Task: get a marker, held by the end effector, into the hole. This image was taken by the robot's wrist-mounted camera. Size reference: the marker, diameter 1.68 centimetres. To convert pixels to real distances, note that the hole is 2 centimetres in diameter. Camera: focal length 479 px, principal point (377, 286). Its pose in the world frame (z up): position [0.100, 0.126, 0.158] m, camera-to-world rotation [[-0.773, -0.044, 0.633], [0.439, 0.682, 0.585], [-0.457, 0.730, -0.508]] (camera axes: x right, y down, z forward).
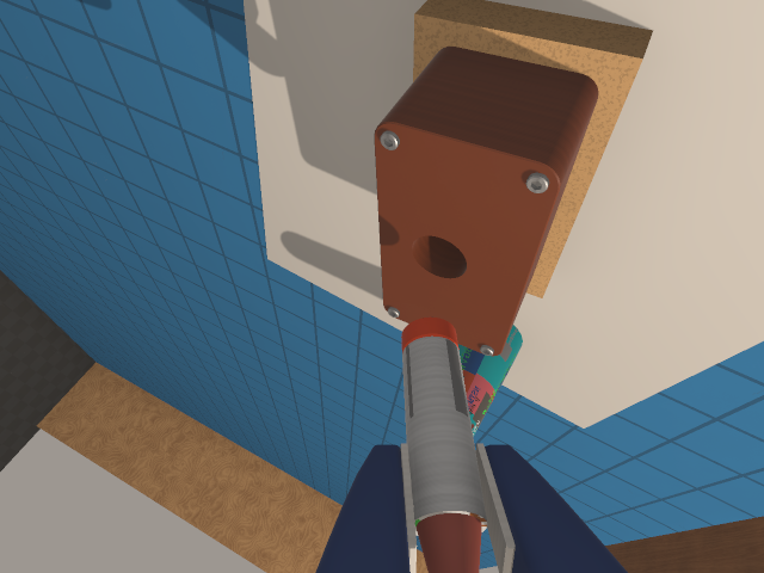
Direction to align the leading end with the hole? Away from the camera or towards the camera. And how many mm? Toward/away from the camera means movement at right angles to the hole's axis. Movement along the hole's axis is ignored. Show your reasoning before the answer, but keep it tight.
Leading end at (428, 333), hole at (438, 257)
Gap along the axis ≈ 26.5 mm
Pushed straight in, it lands at (460, 272)
Its miss has a component of 3.0 px away from the camera
Scale that way ≈ 1.8 px/mm
Offset = 3.0 / 1.8 = 1.7 mm
Final answer: 1.7 mm towards

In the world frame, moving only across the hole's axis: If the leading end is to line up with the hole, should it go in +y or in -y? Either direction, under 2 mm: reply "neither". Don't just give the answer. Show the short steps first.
Move right ≈ -8.6 mm, along [-0.77, 0.64, 0.00]
Move away from the camera ≈ -1.7 mm, along [0.64, 0.77, 0.00]
y: -8.6 × 0.64 + -1.7 × 0.77 = -6.8 mm
Final answer: -y

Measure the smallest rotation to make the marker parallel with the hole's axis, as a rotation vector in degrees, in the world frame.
[2, 30, 0]

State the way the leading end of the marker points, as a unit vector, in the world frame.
[0.50, -0.03, -0.87]

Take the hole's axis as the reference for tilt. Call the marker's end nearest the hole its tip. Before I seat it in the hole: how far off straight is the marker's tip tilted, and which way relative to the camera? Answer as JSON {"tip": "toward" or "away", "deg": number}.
{"tip": "away", "deg": 19}

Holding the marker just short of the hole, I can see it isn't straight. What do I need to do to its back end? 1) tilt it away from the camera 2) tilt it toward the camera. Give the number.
1

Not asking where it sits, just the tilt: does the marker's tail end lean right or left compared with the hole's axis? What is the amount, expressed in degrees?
24 degrees right

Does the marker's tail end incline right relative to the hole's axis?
yes

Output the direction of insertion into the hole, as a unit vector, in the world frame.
[0.00, 0.00, -1.00]

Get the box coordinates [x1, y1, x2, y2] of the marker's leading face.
[404, 317, 452, 349]

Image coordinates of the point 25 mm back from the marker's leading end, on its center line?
(435, 402)

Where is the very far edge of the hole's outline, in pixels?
(431, 273)

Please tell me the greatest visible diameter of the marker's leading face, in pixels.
48

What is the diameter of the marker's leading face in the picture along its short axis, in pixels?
32

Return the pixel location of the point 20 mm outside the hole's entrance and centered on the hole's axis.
(413, 302)

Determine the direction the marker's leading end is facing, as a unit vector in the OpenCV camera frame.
[0.00, -0.67, 0.74]

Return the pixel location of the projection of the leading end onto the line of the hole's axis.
(405, 318)

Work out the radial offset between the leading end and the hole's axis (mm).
8.8
